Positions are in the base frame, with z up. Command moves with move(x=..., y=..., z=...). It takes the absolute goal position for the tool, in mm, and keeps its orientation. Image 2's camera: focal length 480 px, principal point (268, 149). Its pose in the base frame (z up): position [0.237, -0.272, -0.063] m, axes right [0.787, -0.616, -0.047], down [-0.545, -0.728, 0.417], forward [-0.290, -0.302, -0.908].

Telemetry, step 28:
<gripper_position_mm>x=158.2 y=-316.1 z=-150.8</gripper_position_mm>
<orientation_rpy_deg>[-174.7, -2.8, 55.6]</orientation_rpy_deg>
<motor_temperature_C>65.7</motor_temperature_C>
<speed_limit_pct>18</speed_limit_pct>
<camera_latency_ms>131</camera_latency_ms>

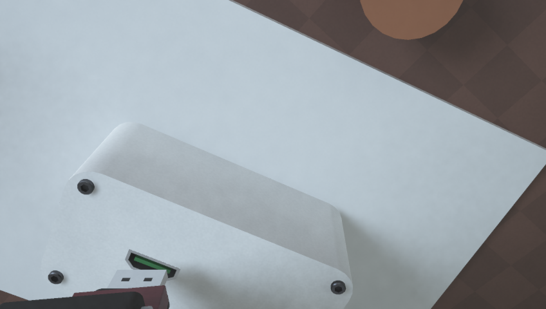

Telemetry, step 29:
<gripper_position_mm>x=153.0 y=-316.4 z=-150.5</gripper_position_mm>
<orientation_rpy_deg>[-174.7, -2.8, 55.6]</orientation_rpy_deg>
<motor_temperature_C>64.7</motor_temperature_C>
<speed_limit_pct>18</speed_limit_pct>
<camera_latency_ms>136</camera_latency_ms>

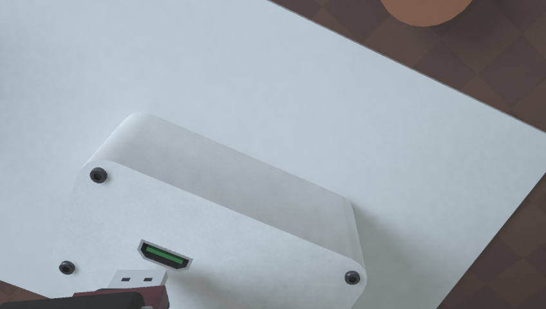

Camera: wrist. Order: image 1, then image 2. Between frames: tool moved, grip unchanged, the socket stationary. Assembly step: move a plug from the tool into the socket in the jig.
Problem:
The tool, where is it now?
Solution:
x=153.0 y=-316.4 z=-150.5
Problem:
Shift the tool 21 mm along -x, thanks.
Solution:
move(x=132.0, y=-316.4, z=-150.5)
